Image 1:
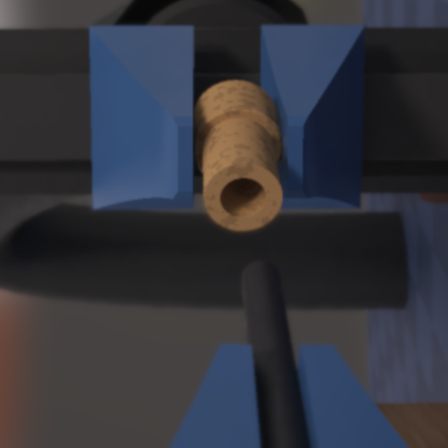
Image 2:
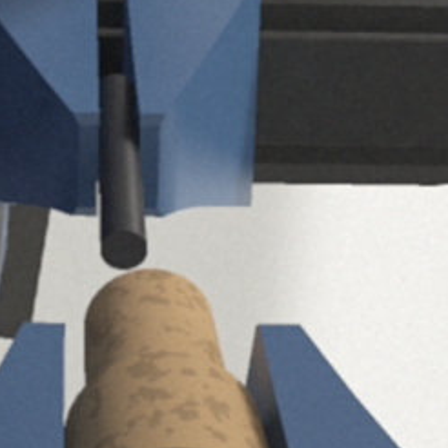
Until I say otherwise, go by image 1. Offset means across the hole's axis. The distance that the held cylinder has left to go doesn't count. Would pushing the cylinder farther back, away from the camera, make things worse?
Yes

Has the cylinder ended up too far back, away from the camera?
Yes

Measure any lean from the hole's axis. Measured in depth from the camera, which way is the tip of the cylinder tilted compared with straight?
Away from the camera

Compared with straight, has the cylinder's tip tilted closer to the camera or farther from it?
Farther from the camera.

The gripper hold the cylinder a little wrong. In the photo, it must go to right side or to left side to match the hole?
Left side
